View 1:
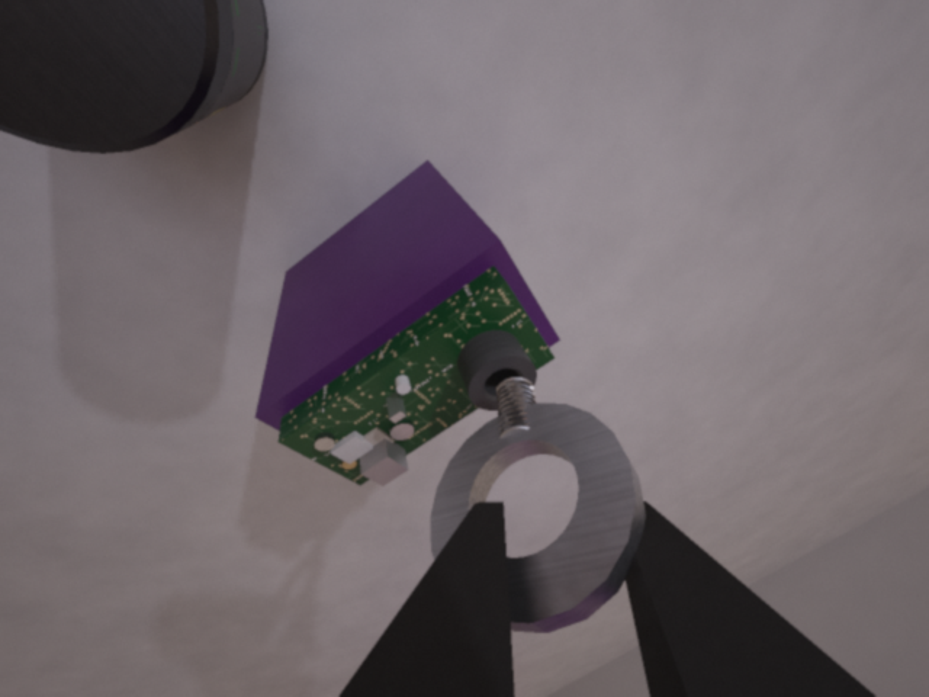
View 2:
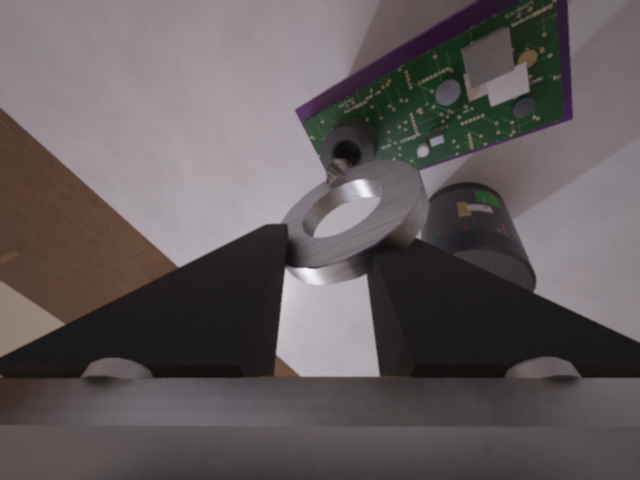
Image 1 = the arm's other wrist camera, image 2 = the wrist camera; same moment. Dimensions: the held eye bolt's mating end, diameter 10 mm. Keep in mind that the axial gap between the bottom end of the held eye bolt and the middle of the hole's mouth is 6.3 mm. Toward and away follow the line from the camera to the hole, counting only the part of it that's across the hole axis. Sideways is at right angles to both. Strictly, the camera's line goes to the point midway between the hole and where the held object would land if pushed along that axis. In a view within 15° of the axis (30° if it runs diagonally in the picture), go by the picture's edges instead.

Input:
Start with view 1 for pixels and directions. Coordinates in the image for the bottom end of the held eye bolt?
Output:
[515, 389]

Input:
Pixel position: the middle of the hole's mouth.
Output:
[503, 384]

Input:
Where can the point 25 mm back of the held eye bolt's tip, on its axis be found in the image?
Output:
[524, 477]

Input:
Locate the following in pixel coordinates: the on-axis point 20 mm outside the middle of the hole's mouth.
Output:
[532, 440]

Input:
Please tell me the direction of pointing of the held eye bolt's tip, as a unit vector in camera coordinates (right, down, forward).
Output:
[0.03, -0.64, 0.77]

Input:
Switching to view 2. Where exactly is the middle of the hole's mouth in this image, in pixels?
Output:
[346, 155]

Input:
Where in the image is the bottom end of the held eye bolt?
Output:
[339, 170]

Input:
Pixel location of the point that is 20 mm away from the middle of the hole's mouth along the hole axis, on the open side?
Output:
[332, 177]

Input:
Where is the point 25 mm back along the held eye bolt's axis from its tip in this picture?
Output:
[343, 205]

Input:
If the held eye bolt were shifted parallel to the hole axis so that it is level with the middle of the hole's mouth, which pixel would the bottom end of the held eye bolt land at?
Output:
[343, 164]

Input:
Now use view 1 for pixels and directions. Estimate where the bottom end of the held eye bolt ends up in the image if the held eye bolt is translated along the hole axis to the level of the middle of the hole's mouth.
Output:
[506, 374]

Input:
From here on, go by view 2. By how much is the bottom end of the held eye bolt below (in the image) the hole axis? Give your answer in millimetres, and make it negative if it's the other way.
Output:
3.6

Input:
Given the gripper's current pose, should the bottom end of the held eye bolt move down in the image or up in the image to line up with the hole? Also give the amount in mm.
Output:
3.6 mm up

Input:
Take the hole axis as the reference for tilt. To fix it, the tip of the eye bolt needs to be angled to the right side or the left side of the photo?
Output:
It needs to be angled to the right side.

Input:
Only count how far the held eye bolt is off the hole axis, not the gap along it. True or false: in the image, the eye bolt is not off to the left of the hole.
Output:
False

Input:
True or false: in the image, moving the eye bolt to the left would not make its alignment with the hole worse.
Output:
False
